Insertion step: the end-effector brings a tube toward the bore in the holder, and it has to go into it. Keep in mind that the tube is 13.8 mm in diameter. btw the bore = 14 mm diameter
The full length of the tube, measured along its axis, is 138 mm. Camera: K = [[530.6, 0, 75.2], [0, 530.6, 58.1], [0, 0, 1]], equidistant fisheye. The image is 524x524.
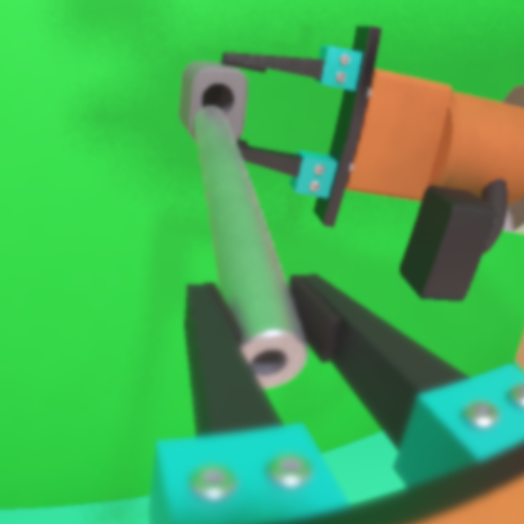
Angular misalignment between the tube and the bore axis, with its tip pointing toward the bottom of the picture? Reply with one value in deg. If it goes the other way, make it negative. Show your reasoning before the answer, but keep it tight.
Tip at (210, 122)
50 mm back along its center line: (223, 169)
If it were straight, that would be at (240, 152)
The difference has a component of 16.9 px toward the bottom of the picture
At about 3.07 px/mm, that's 16.9 / 3.07 = 5.5 mm
Its rear end leans asin(5.5 / 50) = 6° that way, so its tip points toward the top of the picture
Answer: -6
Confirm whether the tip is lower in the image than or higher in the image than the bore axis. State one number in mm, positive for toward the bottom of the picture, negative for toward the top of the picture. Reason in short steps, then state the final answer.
Tip at (210, 122), bore at (217, 99)
Gap along the axis ≈ 2.3 mm
Pushed straight in, it lands at (209, 121)
Its miss has a component of 21.2 px toward the bottom of the picture
Scale that way ≈ 2.42 px/mm
Offset = 21.2 / 2.42 = 8.8 mm
Answer: 8.8
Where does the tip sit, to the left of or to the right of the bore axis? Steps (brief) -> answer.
Tip at (210, 122), bore at (217, 99)
Gap along the axis ≈ 2.3 mm
Pushed straight in, it lands at (209, 121)
Its miss has a component of 8.0 px to the left
Scale that way ≈ 2.38 px/mm
Offset = 8.0 / 2.38 = 3.4 mm
Answer: left
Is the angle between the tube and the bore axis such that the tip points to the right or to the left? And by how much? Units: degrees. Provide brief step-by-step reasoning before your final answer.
Tip at (210, 122)
50 mm back along its center line: (223, 169)
If it were straight, that would be at (240, 152)
The difference has a component of 16.1 px to the left
At about 3.06 px/mm, that's 16.1 / 3.06 = 5.3 mm
Its rear end leans asin(5.3 / 50) = 6° that way, so its tip points to the right
Answer: right, 6°
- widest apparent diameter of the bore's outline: 34 px
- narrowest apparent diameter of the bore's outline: 33 px
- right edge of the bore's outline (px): (234, 99)
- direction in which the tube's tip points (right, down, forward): [0.16, -0.18, 0.97]
